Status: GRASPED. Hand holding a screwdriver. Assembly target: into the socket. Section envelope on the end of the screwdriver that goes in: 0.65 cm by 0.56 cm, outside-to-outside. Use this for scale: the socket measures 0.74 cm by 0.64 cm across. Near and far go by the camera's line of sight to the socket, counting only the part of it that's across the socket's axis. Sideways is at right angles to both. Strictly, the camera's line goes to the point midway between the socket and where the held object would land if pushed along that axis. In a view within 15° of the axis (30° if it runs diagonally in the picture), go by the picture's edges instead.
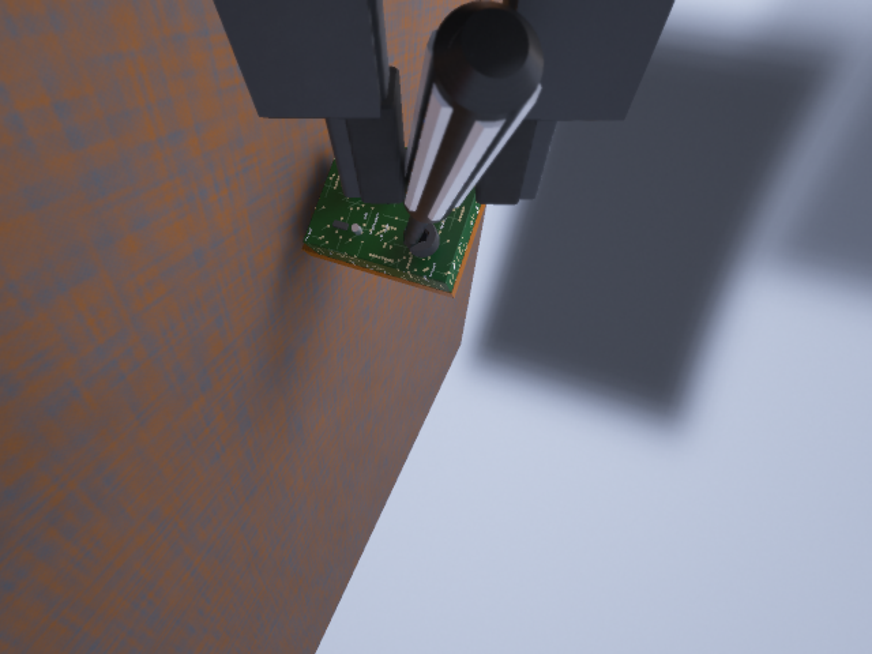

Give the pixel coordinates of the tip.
(410, 240)
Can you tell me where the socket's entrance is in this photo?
(419, 234)
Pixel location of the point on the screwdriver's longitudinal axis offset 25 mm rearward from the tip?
(415, 227)
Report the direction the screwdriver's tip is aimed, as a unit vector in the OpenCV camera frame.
[-0.14, -0.01, 0.99]
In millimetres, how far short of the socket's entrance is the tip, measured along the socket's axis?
10 mm
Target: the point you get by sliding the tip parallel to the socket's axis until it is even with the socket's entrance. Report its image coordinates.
(415, 248)
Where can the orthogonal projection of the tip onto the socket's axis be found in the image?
(414, 225)
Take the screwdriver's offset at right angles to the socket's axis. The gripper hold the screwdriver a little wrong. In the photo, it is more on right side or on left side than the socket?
Left side
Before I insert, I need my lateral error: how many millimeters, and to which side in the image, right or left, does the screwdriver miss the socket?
5 mm, left
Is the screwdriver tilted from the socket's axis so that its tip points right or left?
Left
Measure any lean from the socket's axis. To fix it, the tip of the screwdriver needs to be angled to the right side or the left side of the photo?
It needs to be angled to the right side.
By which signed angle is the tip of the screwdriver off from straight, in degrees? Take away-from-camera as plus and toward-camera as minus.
+17°
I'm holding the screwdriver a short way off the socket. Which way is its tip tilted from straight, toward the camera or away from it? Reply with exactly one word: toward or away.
away
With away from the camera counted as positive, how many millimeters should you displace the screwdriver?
4 mm
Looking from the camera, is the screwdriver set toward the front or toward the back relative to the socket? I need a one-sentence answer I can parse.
It is set toward the front.
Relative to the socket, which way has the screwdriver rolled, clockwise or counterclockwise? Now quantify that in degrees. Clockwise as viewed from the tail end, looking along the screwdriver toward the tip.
18° counterclockwise
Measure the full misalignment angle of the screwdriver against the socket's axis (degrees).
19
